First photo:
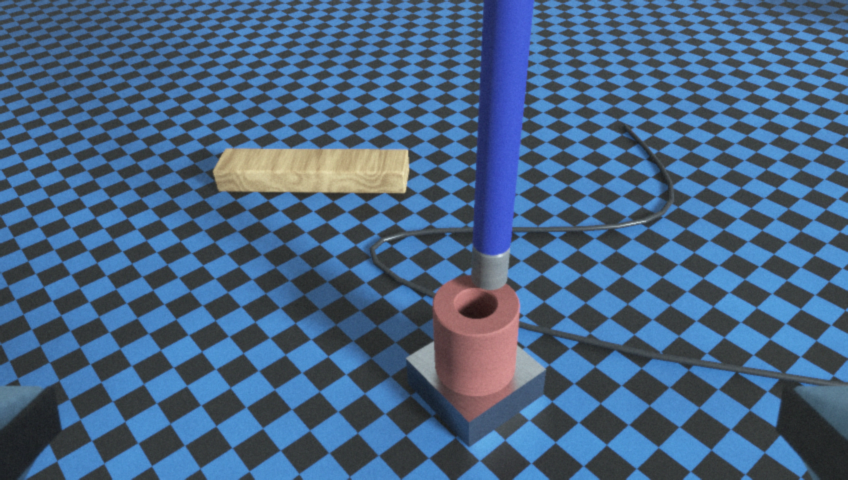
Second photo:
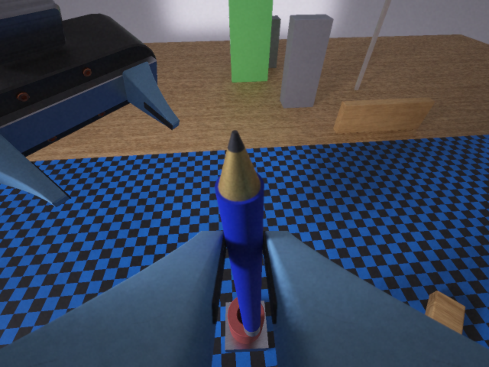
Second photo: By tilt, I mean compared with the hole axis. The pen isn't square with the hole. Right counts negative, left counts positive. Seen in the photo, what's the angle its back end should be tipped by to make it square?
-3°
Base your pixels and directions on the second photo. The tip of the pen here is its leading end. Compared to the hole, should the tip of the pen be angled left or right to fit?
Left.
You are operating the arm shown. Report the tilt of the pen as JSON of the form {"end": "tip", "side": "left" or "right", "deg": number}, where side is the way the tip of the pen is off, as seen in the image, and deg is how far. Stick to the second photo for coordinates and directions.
{"end": "tip", "side": "right", "deg": 3}
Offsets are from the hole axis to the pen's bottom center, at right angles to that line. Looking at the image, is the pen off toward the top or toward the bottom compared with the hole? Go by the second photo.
It's off toward the bottom of the image.
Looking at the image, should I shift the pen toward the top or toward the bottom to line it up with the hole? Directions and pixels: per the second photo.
Shift it toward the top of the image.
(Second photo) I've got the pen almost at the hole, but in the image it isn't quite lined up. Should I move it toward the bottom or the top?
top
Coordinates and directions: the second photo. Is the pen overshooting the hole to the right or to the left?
right
